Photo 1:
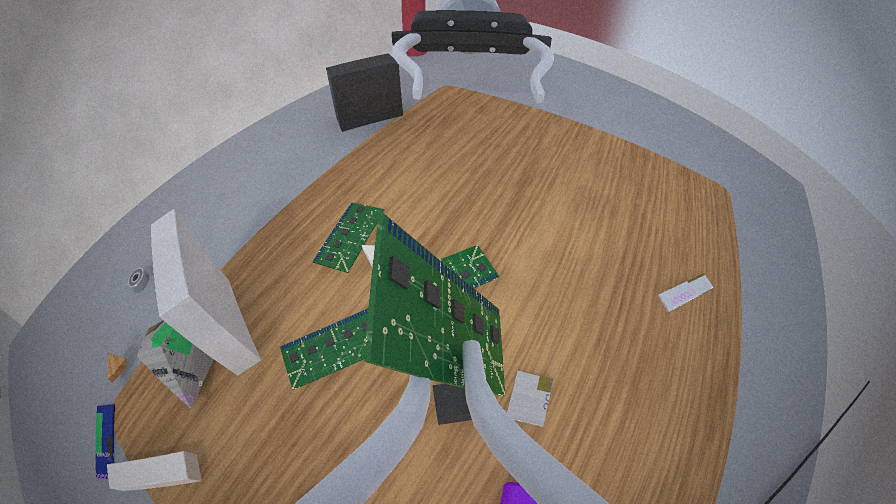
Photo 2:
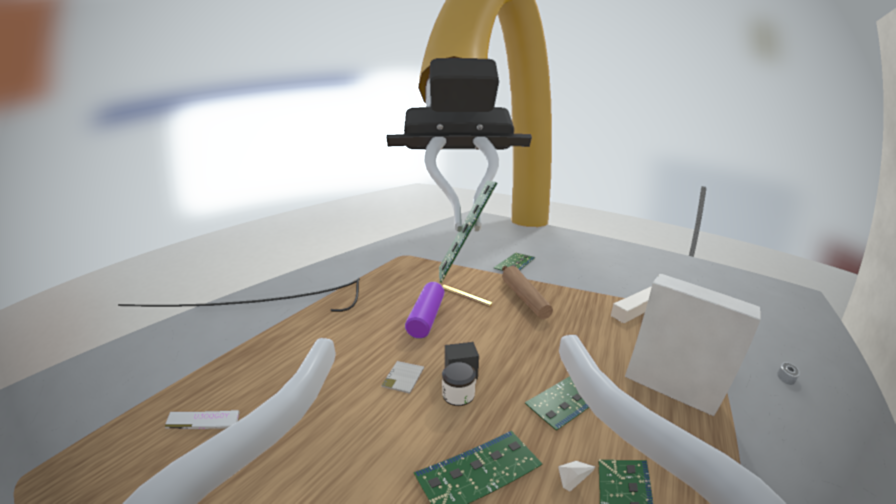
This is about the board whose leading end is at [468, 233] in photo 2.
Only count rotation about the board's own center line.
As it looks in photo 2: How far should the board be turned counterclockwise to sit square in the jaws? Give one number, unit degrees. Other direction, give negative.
29
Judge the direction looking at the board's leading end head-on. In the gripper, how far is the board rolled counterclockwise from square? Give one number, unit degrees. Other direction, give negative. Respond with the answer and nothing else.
-29
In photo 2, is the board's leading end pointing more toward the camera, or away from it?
toward
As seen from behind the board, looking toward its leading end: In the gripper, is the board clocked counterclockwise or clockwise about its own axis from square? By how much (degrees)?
counterclockwise, 29 degrees
